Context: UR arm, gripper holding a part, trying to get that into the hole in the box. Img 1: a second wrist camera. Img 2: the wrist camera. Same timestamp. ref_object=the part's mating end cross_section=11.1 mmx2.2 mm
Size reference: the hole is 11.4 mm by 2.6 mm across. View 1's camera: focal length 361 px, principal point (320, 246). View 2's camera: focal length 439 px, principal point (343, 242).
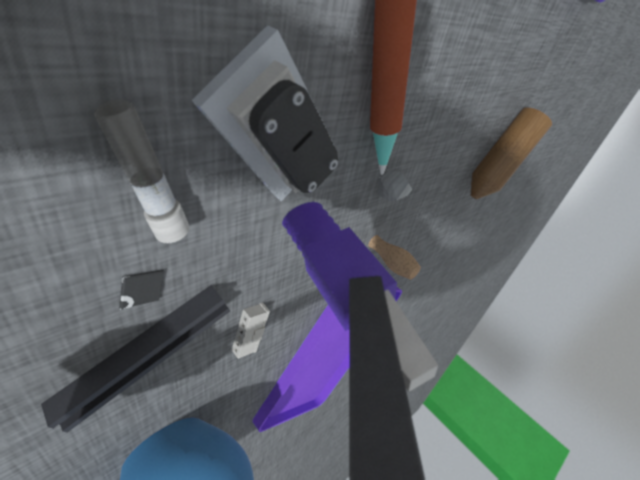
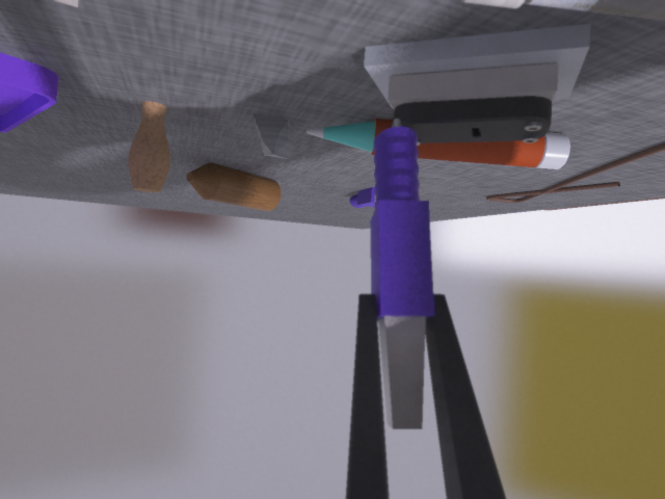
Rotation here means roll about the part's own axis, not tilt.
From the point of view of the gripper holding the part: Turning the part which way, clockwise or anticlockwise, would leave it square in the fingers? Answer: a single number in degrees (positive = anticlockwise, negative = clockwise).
3

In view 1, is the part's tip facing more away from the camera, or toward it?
Away
